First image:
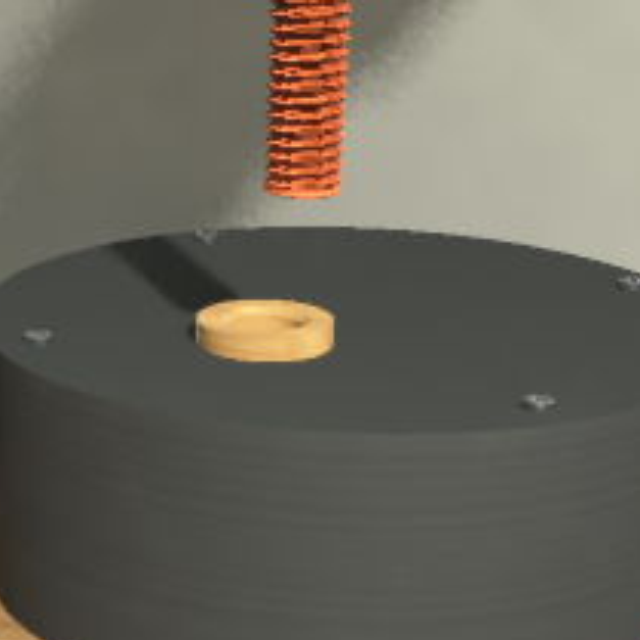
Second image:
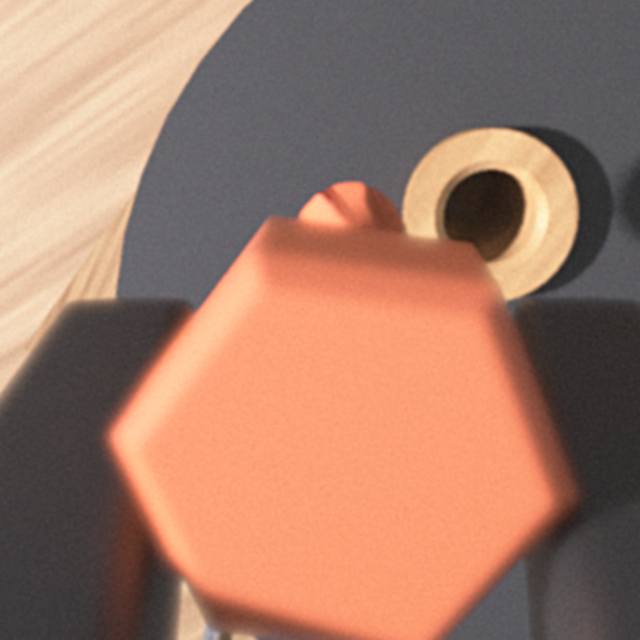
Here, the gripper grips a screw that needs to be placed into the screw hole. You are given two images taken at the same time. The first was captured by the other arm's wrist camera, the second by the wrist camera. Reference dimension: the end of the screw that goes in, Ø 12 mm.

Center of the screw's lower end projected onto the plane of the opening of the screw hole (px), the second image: [351, 208]
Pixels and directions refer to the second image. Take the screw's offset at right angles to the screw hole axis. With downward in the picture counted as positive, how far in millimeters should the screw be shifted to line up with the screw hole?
+1 mm
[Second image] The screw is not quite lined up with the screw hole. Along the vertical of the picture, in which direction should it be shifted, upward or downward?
Downward
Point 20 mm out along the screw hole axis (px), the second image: [514, 243]
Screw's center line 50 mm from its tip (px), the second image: [348, 371]
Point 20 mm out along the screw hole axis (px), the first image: [270, 190]
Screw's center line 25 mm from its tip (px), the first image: [310, 7]
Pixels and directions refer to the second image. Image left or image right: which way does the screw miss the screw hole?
Image left
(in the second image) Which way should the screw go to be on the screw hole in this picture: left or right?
right
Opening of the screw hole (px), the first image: [265, 318]
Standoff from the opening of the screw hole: 24 mm
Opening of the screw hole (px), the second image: [491, 217]
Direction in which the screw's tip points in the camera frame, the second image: [0.00, -0.30, 0.96]
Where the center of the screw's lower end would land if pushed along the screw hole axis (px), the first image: [294, 349]
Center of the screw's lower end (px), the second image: [351, 237]
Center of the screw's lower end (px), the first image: [301, 190]
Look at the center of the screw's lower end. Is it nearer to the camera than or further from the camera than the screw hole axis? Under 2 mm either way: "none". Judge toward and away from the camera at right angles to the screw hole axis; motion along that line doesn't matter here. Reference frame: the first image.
Nearer
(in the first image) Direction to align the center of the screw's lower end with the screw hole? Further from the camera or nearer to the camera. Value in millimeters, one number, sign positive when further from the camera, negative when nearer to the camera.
17
